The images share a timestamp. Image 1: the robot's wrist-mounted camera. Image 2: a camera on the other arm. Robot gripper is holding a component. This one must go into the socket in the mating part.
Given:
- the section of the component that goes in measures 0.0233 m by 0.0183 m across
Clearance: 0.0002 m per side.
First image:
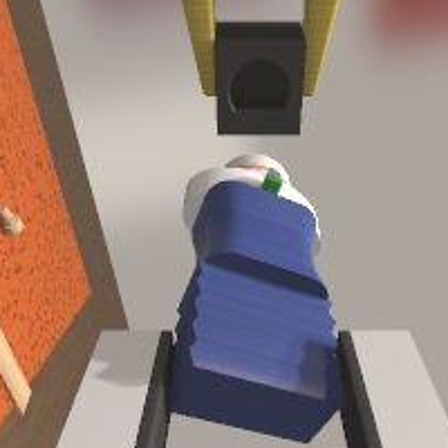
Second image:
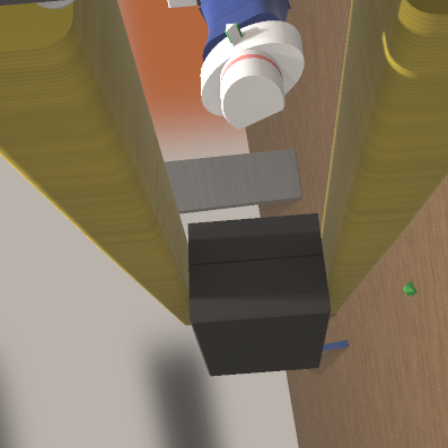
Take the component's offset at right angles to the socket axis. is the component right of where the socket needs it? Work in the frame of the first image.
no
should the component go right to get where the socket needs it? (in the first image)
yes
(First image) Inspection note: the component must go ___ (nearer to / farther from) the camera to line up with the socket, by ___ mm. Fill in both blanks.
Nearer to, 2.6 mm
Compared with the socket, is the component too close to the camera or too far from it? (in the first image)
Too far
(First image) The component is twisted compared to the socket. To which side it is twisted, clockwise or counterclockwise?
Clockwise
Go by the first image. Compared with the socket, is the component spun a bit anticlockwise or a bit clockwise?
clockwise
